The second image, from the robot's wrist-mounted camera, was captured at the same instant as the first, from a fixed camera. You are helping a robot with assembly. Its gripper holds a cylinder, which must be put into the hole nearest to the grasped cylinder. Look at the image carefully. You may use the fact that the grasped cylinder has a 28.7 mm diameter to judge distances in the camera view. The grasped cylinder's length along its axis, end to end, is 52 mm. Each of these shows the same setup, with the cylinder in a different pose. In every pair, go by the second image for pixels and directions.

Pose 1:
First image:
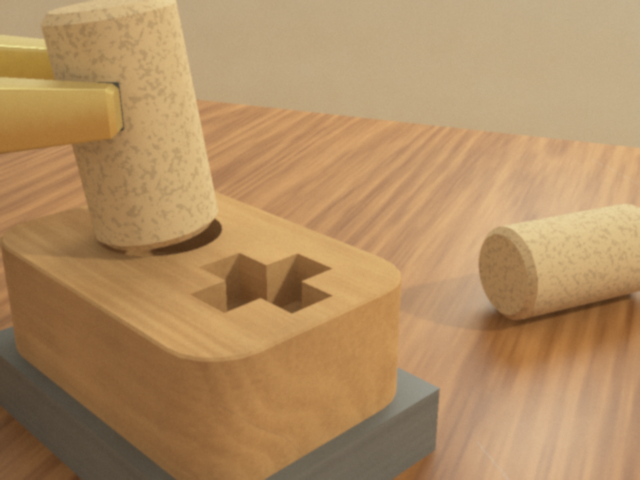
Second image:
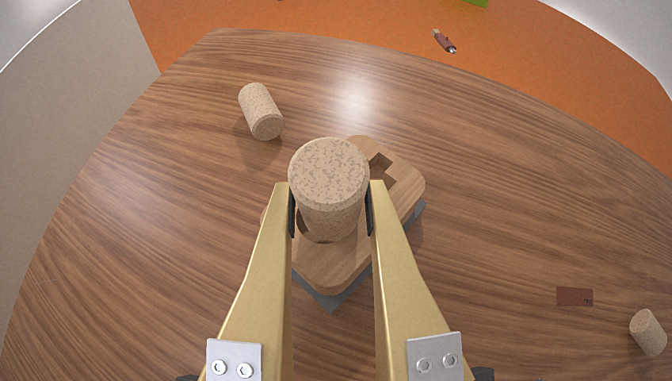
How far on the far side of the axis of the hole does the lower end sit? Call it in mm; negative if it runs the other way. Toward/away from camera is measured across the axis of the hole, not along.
+0.6

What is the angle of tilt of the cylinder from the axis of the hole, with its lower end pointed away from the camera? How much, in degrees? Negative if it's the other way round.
+8
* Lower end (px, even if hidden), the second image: (331, 213)
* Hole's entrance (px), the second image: (324, 216)

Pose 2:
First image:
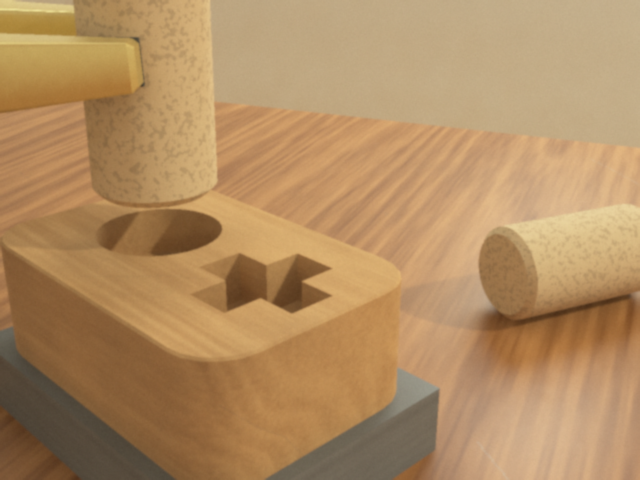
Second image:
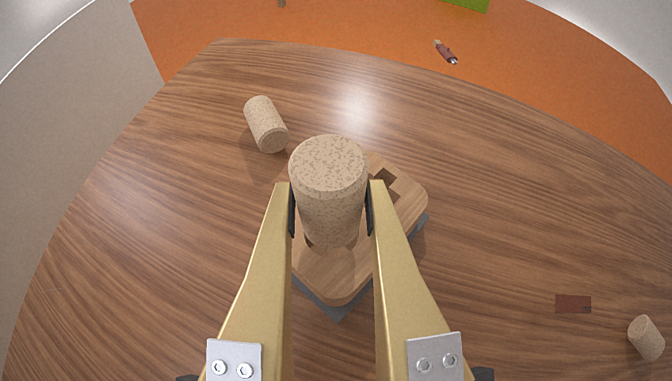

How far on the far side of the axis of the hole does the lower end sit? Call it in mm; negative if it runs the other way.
-0.1

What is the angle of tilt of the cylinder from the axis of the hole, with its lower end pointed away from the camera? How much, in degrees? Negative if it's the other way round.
0
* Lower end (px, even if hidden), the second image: (331, 223)
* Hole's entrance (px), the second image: (331, 231)
